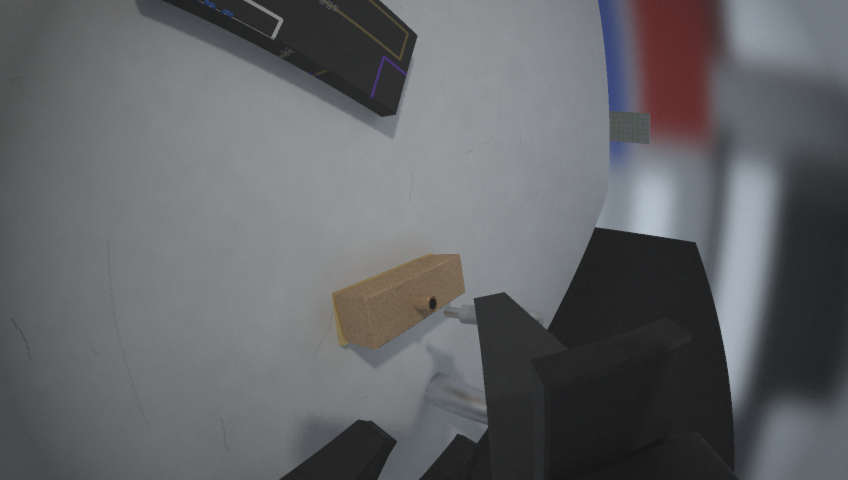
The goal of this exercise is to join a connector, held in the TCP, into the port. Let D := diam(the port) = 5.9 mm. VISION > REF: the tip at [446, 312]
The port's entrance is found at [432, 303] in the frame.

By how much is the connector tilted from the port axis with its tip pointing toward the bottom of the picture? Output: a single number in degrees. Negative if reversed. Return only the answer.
-0.4
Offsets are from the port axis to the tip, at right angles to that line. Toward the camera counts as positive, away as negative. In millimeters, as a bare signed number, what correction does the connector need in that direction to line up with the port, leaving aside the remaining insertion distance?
6.5
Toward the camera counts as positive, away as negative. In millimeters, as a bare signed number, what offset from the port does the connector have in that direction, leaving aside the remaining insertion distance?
-6.5
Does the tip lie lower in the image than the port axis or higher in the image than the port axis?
lower
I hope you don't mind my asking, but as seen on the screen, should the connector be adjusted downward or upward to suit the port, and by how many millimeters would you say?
Upward, 3.6 mm
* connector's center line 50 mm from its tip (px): [537, 319]
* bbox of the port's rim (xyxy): [429, 298, 436, 309]
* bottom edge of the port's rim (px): [432, 309]
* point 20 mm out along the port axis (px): [466, 306]
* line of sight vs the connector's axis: 55.1 degrees
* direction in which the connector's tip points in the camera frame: [-0.77, 0.05, 0.63]
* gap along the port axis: 4.4 mm
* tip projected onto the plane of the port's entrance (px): [439, 311]
